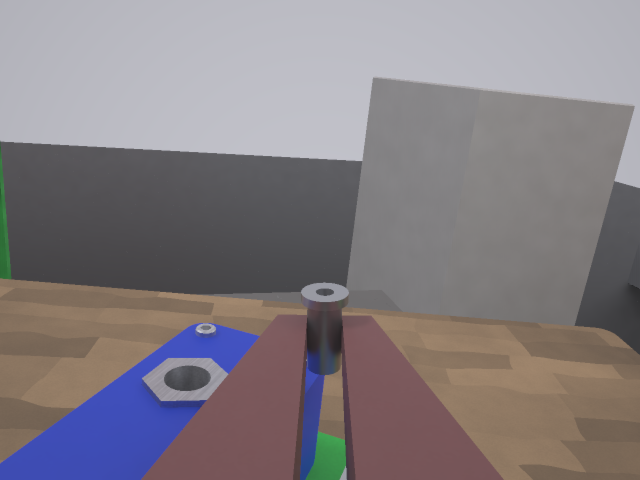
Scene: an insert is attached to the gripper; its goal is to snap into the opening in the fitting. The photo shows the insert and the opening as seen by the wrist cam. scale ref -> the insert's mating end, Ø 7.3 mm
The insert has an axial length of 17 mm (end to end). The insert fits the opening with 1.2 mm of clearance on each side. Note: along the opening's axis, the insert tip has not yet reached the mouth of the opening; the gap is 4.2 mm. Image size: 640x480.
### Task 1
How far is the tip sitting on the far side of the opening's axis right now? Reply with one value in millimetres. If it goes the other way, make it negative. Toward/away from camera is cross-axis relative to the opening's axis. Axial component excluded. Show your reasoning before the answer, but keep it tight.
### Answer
Tip at [323, 365], opening at [187, 377]
Gap along the axis ≈ 4.2 mm
Pushed straight in, it lands at [321, 382]
Its miss has a component of 1.7 px farther from the camera
Scale that way ≈ 2.61 px/mm
Offset = 1.7 / 2.61 = 0.7 mm
So: +0.7
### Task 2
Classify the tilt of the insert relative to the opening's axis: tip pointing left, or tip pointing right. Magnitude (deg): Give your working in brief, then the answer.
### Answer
Tip at [323, 365]
10 mm back along its center line: [324, 324]
If it were straight, that would be at [328, 324]
The difference has a component of 4.4 px left
At about 4.71 px/mm, that's 4.4 / 4.71 = 0.9 mm
Its back end leans asin(0.9 / 10) = 5° that way, so its tip points right
So: Right, 5°
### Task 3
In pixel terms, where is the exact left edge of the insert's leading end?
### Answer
[307, 366]
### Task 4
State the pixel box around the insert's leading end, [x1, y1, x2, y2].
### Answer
[307, 357, 340, 375]
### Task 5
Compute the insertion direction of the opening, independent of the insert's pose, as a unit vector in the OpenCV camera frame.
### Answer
[-0.10, 0.95, 0.30]
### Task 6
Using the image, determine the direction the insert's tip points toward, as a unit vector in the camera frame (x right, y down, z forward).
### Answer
[-0.01, 0.95, 0.31]
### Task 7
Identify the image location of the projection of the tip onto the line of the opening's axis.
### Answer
[188, 360]
